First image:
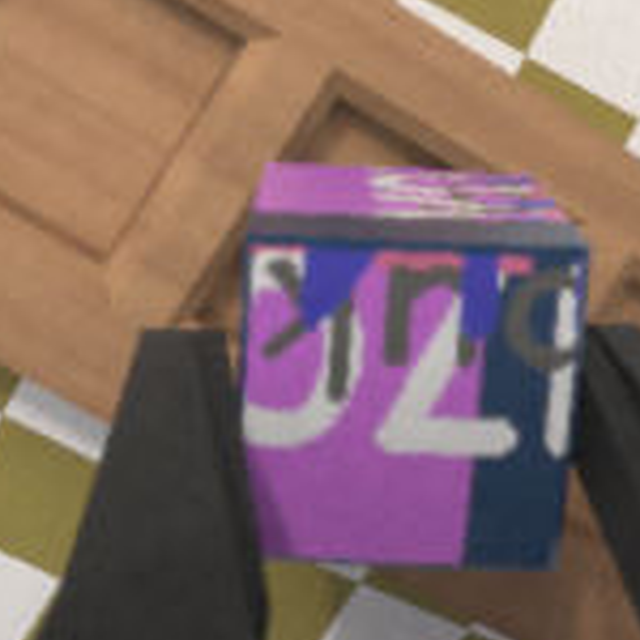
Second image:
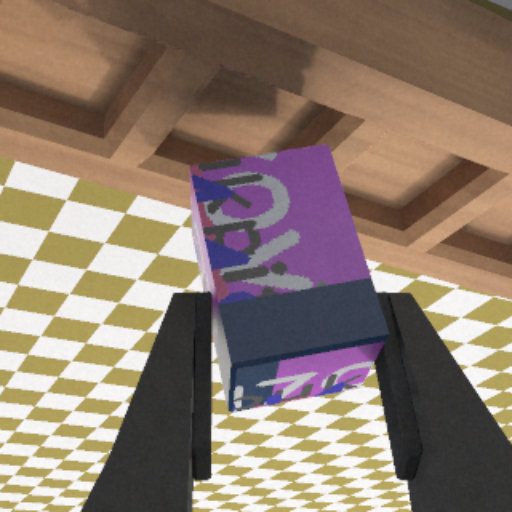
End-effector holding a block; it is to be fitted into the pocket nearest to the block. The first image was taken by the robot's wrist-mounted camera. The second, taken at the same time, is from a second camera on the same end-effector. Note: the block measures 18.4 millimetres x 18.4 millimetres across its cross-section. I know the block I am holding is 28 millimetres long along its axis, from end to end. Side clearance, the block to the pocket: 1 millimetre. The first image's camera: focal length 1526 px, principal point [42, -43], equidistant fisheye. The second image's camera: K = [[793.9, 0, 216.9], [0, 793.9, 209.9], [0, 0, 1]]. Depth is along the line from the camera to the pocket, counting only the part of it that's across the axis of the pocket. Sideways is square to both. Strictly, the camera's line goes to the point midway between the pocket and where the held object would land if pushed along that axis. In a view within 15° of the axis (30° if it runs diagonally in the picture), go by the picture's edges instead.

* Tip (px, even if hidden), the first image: [390, 296]
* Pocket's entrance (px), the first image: [379, 282]
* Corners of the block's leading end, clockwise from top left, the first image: [274, 169], [520, 179], [500, 417], [261, 406]
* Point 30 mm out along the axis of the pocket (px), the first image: [466, 432]
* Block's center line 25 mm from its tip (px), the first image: [405, 397]
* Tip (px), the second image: [255, 189]
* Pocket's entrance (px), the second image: [248, 144]
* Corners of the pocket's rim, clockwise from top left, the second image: [222, 76], [348, 123], [269, 198], [152, 163]
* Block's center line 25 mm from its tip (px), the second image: [298, 358]
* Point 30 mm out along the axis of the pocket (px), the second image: [264, 335]
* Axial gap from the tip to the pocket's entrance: 7.2 mm
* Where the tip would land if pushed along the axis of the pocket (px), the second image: [251, 148]
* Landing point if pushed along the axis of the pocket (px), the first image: [373, 267]
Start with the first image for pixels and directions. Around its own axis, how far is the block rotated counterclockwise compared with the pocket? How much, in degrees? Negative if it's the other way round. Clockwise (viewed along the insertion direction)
30
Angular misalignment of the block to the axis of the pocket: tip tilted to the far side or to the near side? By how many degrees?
Far side, 8°
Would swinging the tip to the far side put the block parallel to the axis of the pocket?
No
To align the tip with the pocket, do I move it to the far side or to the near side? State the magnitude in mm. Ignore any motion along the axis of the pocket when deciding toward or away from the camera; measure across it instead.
Far side, 1.2 mm
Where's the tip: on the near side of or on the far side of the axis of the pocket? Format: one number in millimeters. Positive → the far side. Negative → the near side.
-1.2
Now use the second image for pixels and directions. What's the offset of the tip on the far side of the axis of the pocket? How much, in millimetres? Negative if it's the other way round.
1.2
